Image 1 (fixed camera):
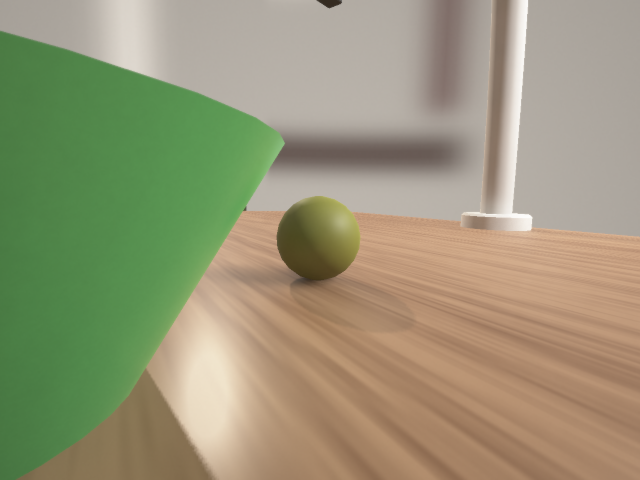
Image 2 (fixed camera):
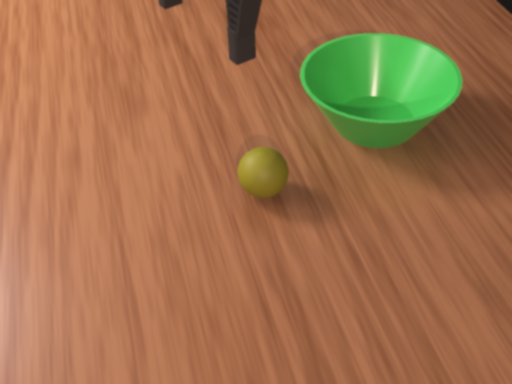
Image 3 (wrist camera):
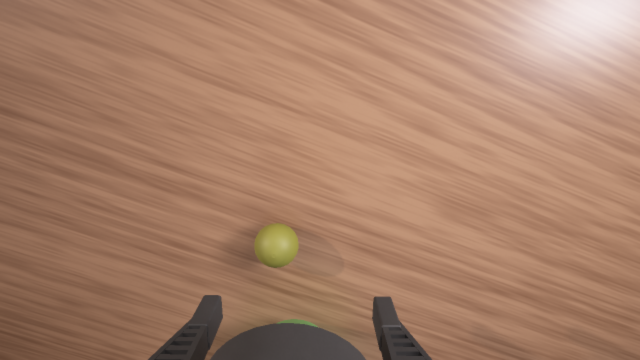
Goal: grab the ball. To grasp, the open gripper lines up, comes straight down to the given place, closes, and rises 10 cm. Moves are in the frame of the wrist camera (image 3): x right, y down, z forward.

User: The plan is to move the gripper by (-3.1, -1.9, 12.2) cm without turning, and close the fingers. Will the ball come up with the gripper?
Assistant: Yes.

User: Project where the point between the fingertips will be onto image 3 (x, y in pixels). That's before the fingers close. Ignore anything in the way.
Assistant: (272, 234)
